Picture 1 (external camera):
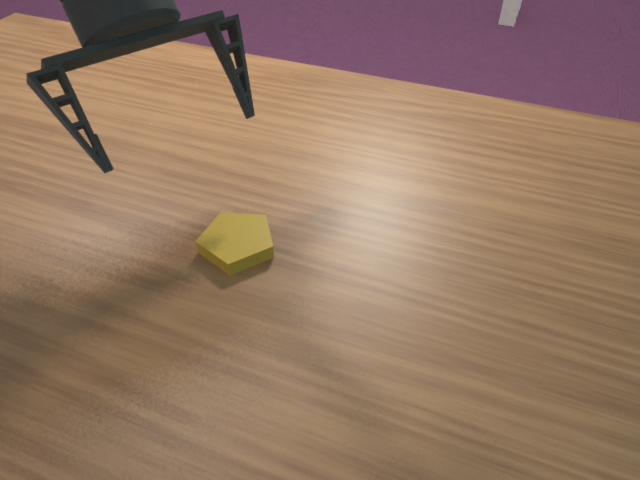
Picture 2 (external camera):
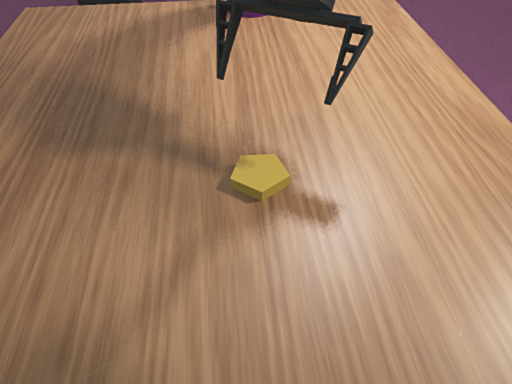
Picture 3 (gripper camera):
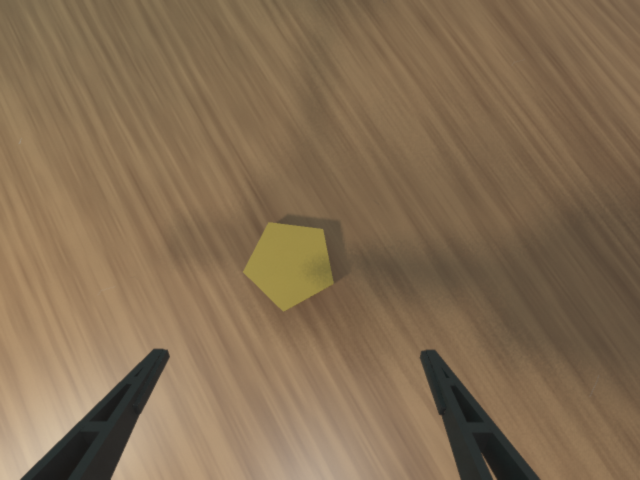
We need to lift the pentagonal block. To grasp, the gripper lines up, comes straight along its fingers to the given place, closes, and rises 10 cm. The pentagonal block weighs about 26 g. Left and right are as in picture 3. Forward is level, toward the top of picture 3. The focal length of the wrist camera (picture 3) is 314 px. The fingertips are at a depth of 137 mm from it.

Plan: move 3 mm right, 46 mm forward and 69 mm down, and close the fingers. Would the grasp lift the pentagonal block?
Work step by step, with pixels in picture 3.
Open fingertips: (227, 264) and (388, 264)
Their height above the table: 7 mm
Way in: clear.
The fingers overlap it by 8 mm from their tips.
Width at the pads: 59 mm
Once gripped, the pads press on it about 10° from head-on.
Weight: about 26 g
Center of mass: (291, 264)
The pads can hold that.
Answer: Yes.

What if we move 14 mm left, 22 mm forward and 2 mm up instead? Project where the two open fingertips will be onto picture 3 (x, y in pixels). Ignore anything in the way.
(140, 300) and (388, 301)

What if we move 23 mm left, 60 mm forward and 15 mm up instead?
(110, 210) and (367, 211)

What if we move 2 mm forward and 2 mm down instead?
(171, 346) and (418, 347)

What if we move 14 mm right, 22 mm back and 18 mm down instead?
(211, 393) and (439, 394)

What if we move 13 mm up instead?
(154, 357) and (430, 358)

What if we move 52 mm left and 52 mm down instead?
(122, 337) and (306, 338)

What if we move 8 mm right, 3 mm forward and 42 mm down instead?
(218, 335) and (410, 335)
